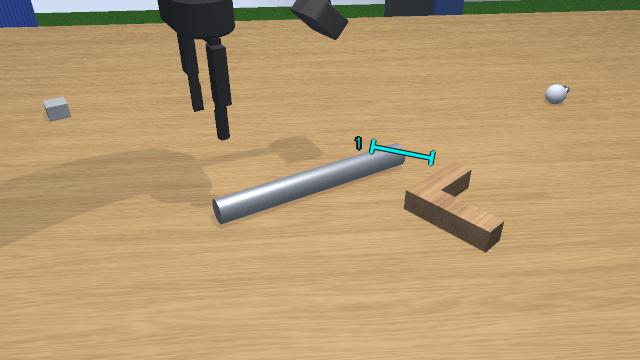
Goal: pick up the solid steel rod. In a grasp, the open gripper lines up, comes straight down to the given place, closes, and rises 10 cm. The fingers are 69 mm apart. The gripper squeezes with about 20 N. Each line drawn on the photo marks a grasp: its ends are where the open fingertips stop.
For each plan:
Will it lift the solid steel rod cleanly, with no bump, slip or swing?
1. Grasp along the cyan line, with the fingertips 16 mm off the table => No.
